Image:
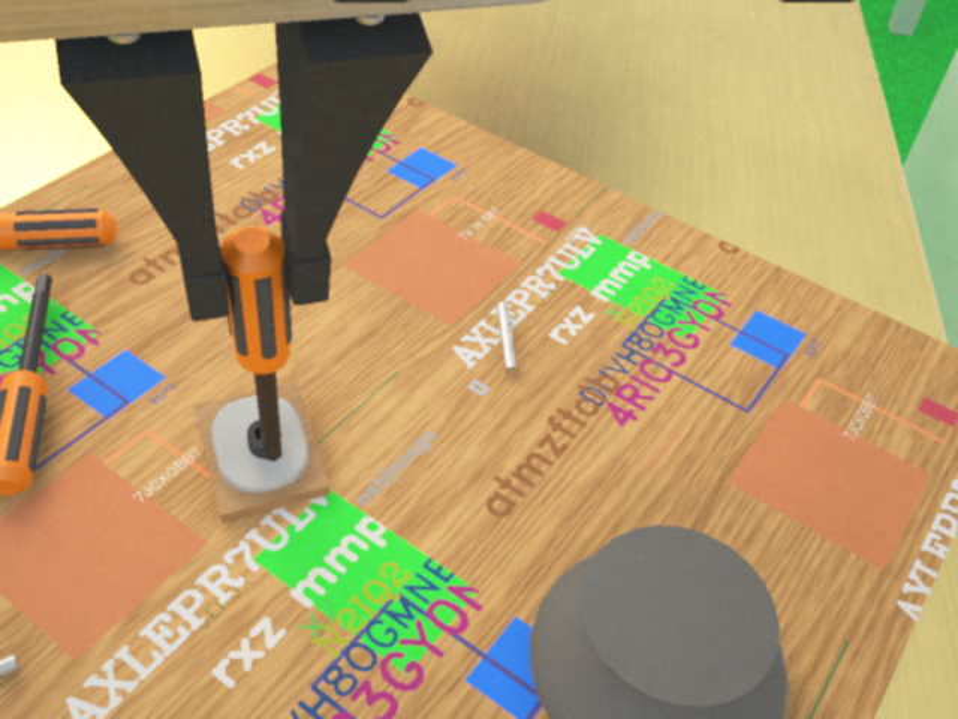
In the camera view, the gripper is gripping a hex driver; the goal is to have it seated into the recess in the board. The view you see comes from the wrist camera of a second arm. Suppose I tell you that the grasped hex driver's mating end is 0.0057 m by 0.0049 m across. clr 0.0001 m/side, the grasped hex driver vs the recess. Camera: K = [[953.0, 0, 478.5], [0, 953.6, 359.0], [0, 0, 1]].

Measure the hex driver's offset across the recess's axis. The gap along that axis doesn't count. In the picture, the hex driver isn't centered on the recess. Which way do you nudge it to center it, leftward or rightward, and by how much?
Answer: Leftward, 2.2 mm

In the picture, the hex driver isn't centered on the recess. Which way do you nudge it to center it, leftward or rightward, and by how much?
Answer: Leftward, 2.2 mm

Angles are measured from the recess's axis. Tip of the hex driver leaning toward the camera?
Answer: Yes

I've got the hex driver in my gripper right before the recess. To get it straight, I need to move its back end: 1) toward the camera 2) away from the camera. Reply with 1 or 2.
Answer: 1

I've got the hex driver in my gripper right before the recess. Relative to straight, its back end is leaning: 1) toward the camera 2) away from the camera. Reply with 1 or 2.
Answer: 2

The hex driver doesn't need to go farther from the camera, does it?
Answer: Yes, it does.
